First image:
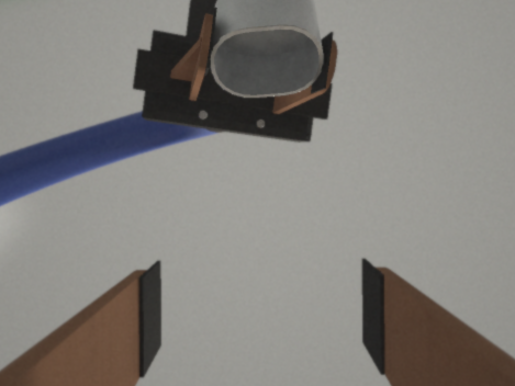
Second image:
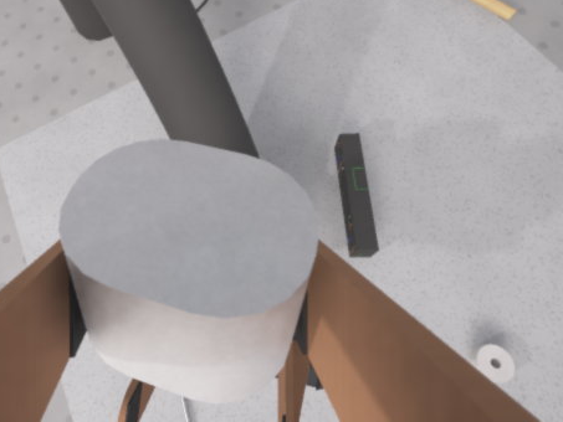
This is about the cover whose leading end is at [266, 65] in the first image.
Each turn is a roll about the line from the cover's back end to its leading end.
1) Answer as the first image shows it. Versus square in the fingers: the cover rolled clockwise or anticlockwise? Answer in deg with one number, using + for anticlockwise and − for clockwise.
19

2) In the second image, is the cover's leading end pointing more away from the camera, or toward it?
away

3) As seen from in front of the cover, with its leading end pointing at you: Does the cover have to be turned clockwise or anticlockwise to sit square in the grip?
clockwise
